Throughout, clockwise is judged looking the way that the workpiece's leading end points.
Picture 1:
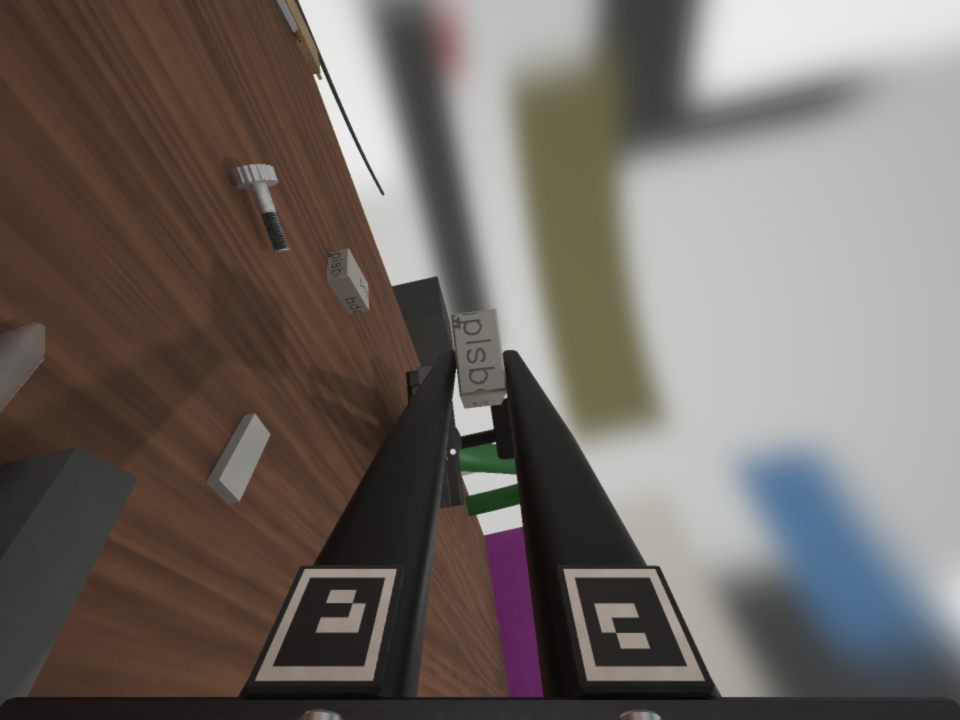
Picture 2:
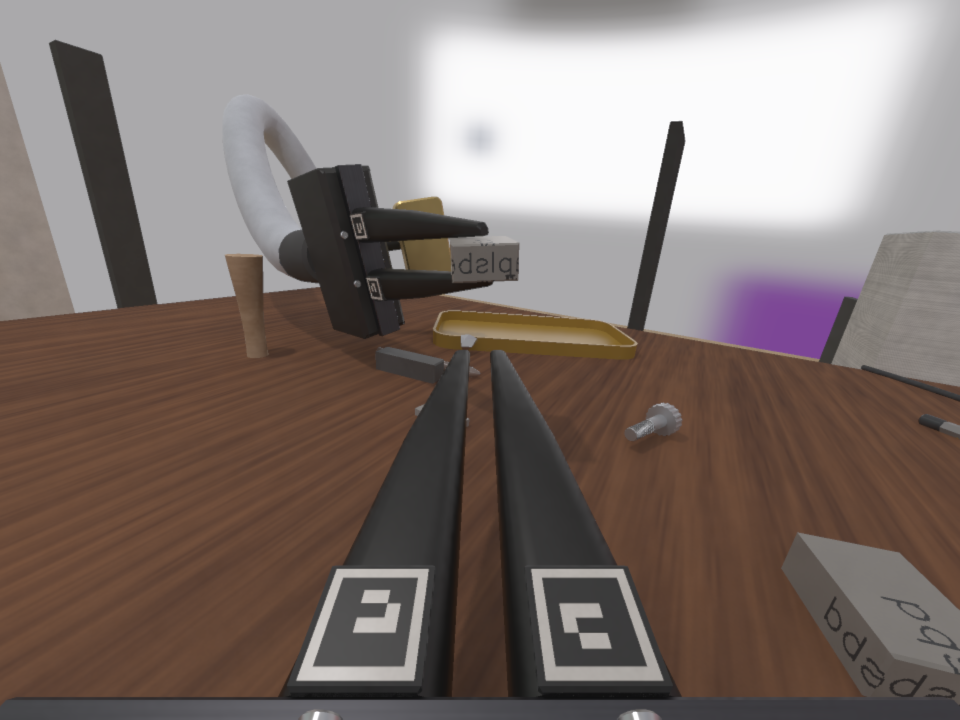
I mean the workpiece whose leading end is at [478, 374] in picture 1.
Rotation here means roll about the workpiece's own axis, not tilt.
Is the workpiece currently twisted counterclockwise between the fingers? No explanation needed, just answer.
yes
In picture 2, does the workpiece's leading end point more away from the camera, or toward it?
toward
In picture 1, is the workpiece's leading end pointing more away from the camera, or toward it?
away
